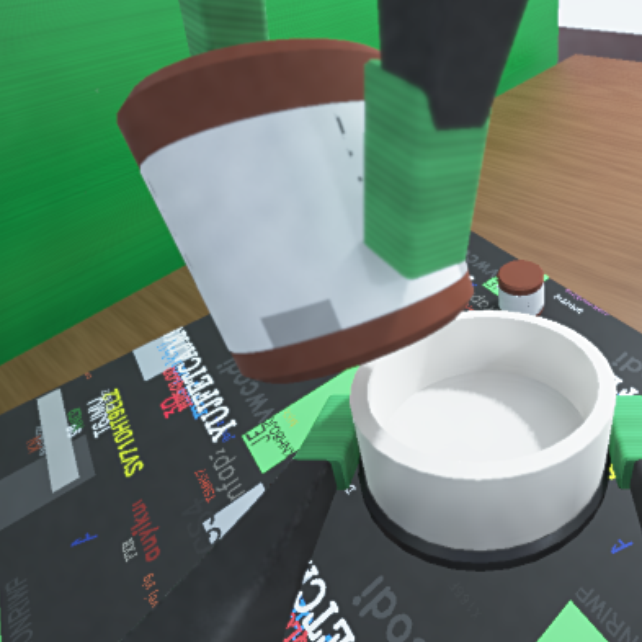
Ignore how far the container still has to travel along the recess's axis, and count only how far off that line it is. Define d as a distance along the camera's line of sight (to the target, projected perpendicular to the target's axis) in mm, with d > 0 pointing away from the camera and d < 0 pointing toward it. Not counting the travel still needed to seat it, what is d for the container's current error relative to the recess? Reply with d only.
-5.1
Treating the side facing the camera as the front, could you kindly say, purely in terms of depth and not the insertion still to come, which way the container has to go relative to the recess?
Toward the back
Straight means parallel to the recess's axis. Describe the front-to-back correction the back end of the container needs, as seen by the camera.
Leaning toward the camera
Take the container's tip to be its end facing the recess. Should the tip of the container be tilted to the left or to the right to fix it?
The tip should be tilted to the left.
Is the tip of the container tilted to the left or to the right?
The tip is tilted to the right.
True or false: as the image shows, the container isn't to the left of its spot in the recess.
False
